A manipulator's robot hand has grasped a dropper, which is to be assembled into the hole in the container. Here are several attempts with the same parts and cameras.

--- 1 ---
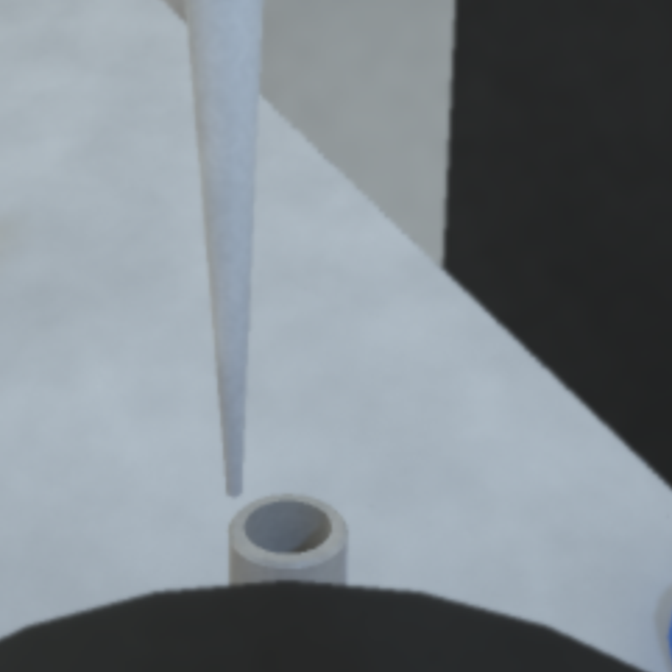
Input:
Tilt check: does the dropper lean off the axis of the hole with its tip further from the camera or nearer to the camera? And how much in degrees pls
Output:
1 degree nearer

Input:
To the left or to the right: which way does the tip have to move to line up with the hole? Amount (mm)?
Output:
4.9 mm right

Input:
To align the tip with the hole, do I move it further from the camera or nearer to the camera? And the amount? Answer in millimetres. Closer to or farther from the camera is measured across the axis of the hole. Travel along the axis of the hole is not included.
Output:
4.9 mm further

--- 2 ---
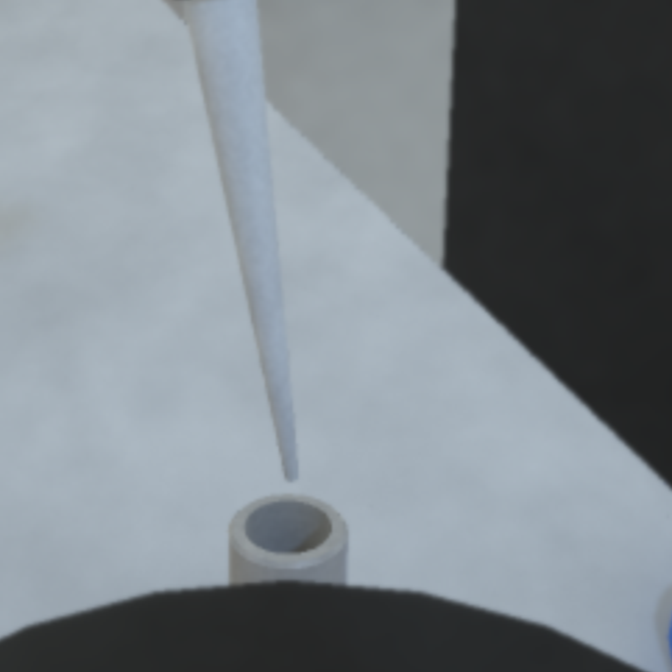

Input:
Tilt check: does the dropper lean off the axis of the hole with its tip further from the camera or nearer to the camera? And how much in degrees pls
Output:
3 degrees nearer

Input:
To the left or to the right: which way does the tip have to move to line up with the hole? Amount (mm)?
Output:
0.4 mm left

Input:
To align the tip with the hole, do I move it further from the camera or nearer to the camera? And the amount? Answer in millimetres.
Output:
3.2 mm nearer

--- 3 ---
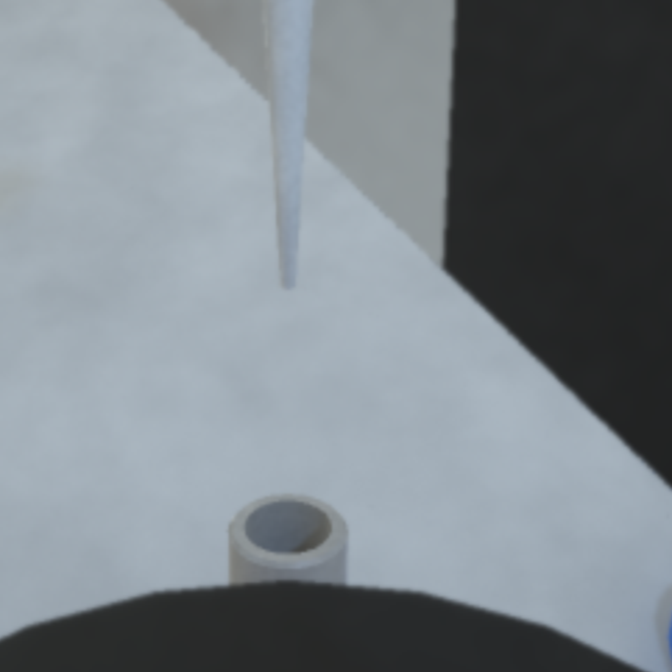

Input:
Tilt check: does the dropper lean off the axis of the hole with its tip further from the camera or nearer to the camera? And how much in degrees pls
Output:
0 degrees

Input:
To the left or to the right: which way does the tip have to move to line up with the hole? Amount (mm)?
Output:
0.0 mm

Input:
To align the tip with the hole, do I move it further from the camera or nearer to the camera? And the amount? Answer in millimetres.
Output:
0.0 mm

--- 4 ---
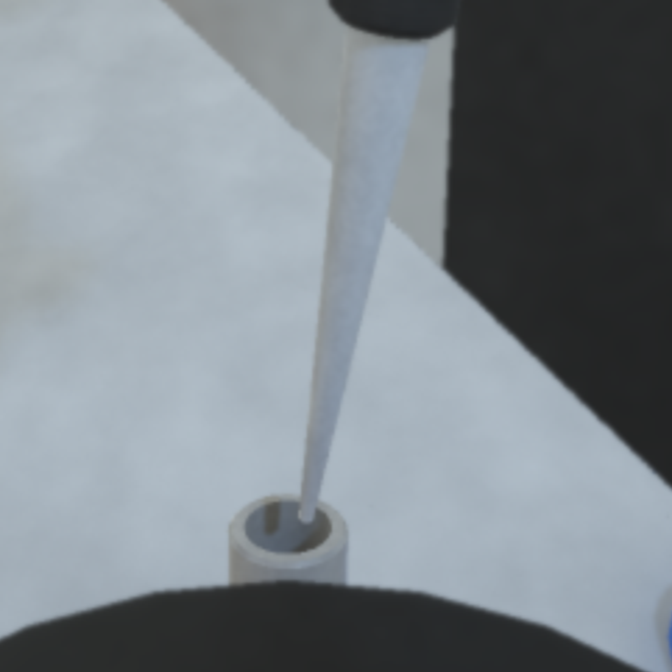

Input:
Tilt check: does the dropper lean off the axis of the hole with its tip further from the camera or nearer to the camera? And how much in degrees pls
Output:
7 degrees further

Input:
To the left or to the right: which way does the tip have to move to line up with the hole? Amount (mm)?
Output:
1.6 mm left

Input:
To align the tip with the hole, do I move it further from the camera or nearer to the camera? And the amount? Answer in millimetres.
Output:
2.6 mm further

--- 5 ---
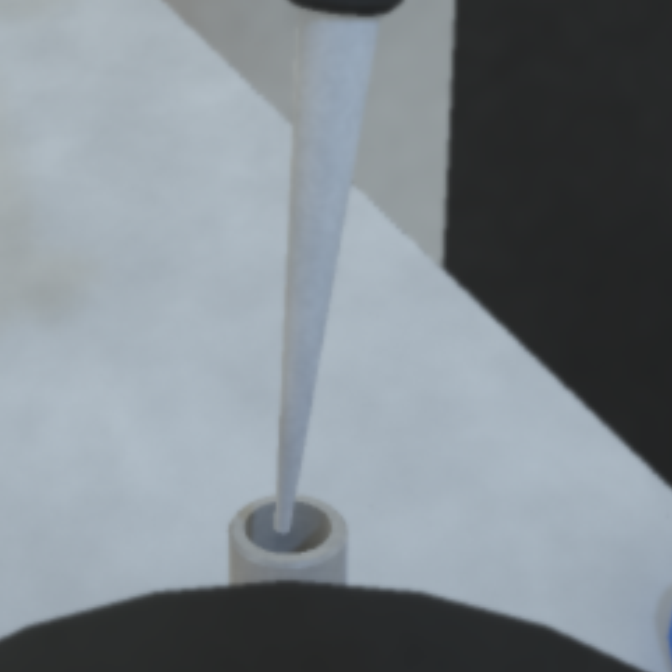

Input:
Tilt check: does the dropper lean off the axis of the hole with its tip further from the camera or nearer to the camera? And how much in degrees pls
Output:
2 degrees further

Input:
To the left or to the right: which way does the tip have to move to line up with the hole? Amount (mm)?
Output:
0.5 mm right

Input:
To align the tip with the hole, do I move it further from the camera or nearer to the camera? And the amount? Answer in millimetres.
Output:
4.9 mm further

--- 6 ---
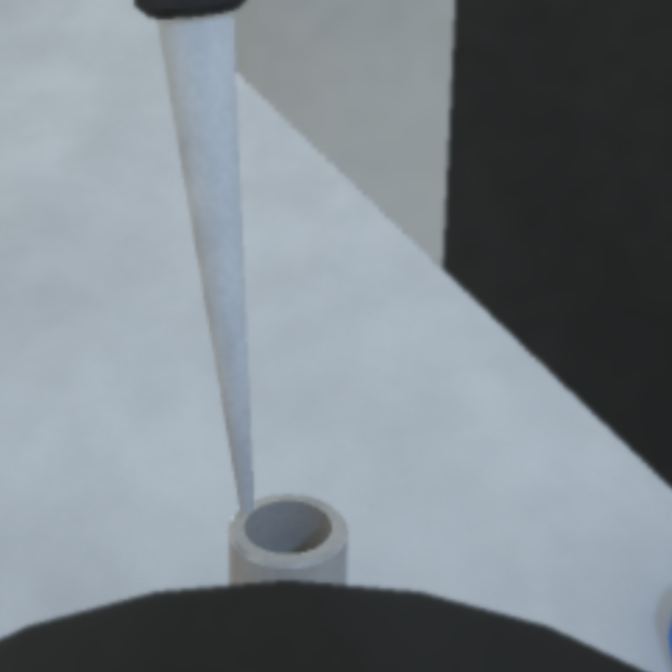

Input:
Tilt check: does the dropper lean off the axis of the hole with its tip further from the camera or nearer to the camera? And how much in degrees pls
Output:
1 degree nearer

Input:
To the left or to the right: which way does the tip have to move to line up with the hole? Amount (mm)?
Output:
3.8 mm right

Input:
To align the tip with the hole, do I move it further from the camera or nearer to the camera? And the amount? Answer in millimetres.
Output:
0.5 mm nearer

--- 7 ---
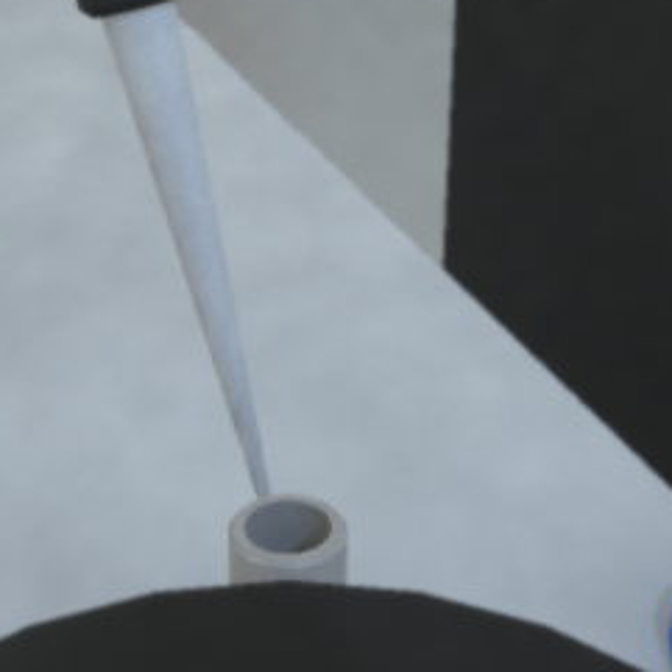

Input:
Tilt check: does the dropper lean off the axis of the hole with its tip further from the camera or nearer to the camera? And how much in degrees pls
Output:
4 degrees nearer

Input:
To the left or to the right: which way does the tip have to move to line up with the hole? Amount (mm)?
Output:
2.3 mm right

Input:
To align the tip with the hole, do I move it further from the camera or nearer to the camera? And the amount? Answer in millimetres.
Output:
1.1 mm nearer
